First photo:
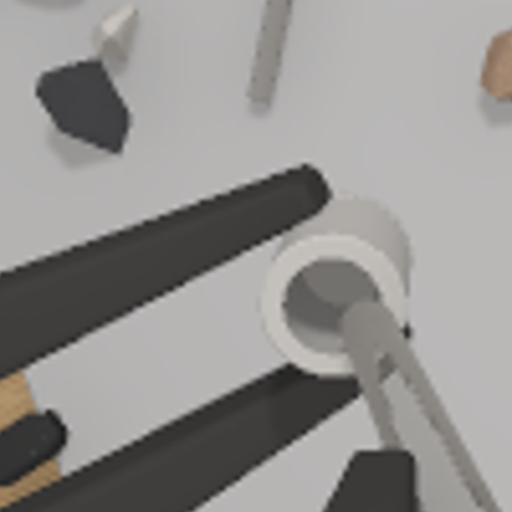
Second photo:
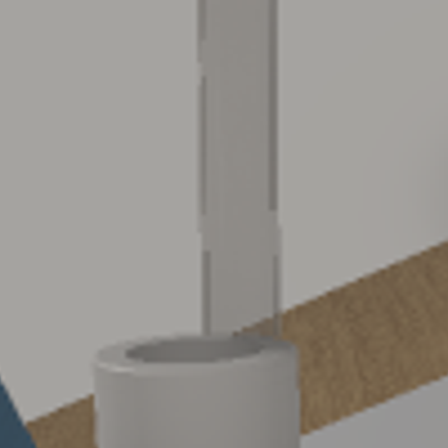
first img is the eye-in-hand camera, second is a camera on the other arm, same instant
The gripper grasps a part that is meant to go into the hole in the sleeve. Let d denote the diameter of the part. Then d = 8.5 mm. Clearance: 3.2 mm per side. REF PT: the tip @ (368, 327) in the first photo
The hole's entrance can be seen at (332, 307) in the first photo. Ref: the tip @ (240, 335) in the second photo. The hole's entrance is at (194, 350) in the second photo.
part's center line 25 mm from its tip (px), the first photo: (386, 367)
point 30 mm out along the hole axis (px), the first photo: (317, 363)
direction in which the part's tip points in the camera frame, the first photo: [-0.17, -0.26, 0.95]
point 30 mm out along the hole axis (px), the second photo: (181, 61)
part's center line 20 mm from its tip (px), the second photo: (238, 149)
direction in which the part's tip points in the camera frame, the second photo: [0.01, 1.00, 0.10]
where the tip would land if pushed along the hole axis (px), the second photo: (241, 342)
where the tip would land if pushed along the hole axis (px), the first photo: (368, 325)
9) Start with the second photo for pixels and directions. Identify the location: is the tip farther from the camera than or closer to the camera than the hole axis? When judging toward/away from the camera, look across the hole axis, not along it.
farther
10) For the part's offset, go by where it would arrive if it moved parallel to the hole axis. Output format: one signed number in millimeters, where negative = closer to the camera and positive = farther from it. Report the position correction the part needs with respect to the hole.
-3.3
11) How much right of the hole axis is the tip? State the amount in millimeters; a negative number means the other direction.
5.1
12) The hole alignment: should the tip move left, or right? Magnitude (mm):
5.1 mm left
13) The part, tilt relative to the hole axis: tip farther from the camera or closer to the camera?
closer
